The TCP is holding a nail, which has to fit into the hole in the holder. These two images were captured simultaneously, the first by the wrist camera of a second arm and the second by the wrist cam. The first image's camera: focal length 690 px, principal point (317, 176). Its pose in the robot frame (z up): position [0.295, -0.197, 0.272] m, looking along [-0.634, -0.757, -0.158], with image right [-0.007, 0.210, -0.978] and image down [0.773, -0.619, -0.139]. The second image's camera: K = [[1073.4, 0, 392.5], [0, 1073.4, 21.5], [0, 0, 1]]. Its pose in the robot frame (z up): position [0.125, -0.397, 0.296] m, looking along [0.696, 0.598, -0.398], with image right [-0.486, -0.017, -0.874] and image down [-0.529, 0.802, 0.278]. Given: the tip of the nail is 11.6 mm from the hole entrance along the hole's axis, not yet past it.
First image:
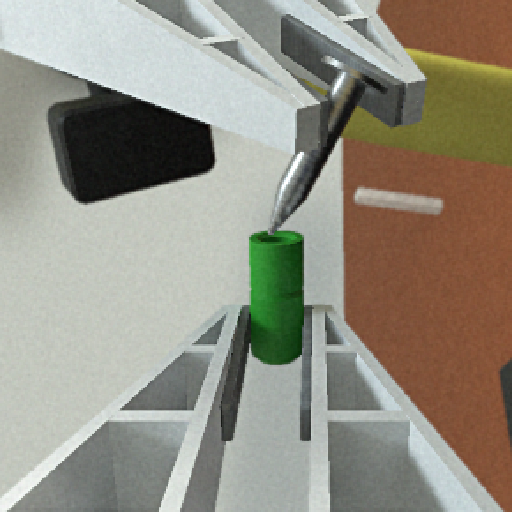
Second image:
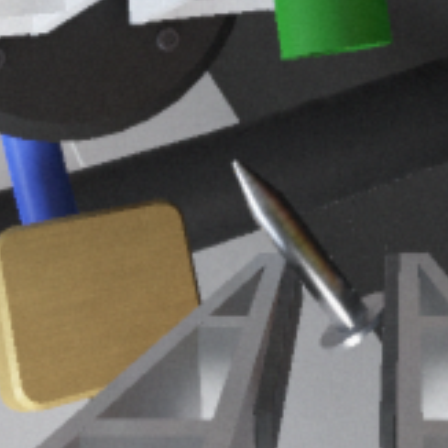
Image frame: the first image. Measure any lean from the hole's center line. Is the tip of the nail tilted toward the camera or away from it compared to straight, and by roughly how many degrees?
Toward the camera, 3°
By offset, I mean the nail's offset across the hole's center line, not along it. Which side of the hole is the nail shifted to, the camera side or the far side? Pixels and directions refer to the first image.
The camera side, 38.4 mm.
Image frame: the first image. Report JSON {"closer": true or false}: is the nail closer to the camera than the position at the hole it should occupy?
{"closer": true}
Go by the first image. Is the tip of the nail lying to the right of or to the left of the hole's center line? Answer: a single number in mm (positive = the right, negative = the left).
-1.2
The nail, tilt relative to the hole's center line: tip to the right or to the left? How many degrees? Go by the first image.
left, 28°
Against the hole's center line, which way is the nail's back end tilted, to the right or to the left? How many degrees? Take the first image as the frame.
right, 28°
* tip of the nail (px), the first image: (269, 234)
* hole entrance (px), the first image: (276, 237)
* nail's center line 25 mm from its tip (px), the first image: (341, 99)
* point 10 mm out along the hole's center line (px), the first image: (275, 193)
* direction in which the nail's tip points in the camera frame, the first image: [-0.47, 0.88, 0.10]
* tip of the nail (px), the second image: (234, 160)
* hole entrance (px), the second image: (337, 50)
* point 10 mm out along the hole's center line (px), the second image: (351, 141)
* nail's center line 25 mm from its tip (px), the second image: (337, 298)
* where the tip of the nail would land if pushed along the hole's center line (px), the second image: (222, 78)
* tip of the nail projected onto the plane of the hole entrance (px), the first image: (270, 300)
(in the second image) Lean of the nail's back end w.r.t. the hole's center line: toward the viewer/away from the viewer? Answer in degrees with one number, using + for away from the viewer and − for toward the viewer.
8
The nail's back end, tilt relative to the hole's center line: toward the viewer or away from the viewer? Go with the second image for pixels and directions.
away
